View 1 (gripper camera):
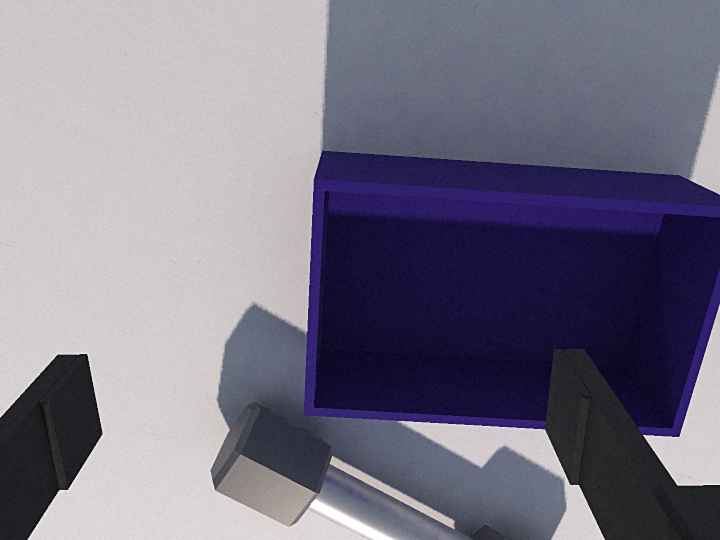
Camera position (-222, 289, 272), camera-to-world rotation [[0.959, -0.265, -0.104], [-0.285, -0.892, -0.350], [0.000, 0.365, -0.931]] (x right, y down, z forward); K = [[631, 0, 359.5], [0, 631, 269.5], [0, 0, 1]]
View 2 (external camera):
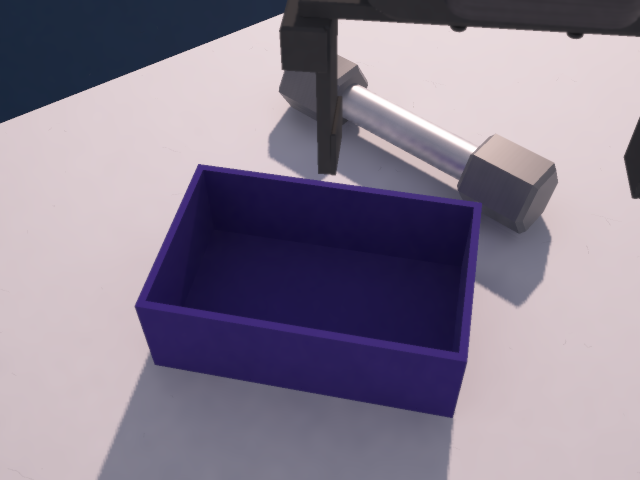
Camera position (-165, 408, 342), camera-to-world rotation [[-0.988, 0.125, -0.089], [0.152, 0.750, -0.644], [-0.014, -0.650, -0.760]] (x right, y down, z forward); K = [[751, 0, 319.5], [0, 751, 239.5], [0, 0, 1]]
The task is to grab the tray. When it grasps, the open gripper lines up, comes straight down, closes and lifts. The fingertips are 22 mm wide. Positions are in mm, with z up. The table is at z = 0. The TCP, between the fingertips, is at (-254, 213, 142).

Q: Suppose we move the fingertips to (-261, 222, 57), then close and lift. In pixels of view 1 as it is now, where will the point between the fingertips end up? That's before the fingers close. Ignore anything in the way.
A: (308, 248)

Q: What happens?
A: The fingers miss it, and close on air.
